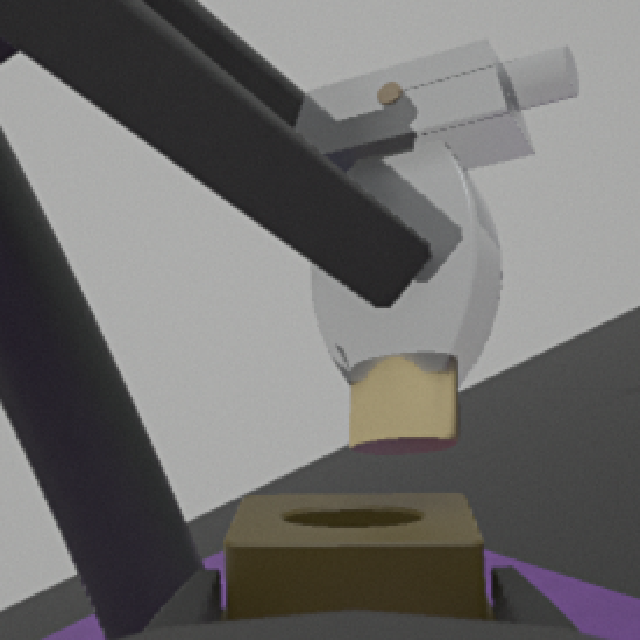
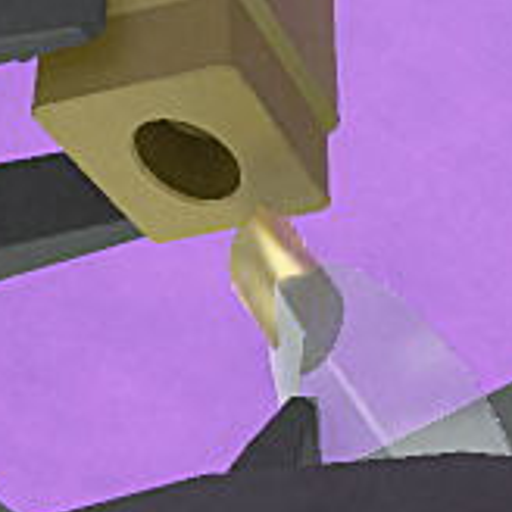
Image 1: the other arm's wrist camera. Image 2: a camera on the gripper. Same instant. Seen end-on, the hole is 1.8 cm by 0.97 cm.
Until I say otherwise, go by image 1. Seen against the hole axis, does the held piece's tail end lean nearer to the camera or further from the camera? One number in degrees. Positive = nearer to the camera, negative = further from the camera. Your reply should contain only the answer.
-30

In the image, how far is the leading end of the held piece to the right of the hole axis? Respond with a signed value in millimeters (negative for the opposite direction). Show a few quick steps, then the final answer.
Leading end at [402, 446], hole at [351, 515]
Gap along the axis ≈ 7.8 mm
Pushed straight in, it lands at [405, 504]
Its miss has a component of 54.0 px to the right
Scale that way ≈ 7.64 px/mm
Offset = 54.0 / 7.64 = 7.1 mm
=> 7.1

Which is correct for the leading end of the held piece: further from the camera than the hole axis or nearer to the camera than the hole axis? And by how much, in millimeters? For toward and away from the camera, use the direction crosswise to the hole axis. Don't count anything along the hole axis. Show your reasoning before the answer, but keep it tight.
Image 1: leading end at [402, 446], hole at [351, 515]
Image 2: leading end at [257, 249], hole at [188, 164]
Let g be the gap along the axis, d the offset away from image 1's camera, and s the offset to the right in image 1
s ≈ 7.1 mm
In image 1 it looks 8.8 mm out along the axis: 0.96 g + 0.27 d - 0.01 s = 8.8
In image 2 it looks 7.6 mm across the axis (right is positive): 0.91 d + 0.41 s = 7.6
Solving: g = 7.8 mm, d = 5.2 mm
=> Further, 5.2 mm

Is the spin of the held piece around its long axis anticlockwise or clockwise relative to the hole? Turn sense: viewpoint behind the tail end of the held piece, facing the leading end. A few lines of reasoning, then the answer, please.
Across its leading end, its midline runs from [353, 450] to [454, 441]
Matched to the hole, that would run from [347, 442] to [458, 449]
So it's rolled about 26° clockwise
=> Clockwise

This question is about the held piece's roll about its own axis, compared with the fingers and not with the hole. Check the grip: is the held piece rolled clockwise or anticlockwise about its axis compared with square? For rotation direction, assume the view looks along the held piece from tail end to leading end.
Clockwise

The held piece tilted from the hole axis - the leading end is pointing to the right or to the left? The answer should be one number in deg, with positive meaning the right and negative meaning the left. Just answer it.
-4

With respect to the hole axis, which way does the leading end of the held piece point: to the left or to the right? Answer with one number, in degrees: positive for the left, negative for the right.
4
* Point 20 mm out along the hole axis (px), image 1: [344, 361]
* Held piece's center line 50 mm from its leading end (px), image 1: [405, 138]
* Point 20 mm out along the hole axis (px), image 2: [183, 338]
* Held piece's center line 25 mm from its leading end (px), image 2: [383, 435]
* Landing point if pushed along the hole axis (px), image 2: [256, 186]

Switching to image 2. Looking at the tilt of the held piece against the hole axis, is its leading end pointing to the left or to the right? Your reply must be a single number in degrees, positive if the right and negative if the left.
-29

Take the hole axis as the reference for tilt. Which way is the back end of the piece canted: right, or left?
It's canted right.
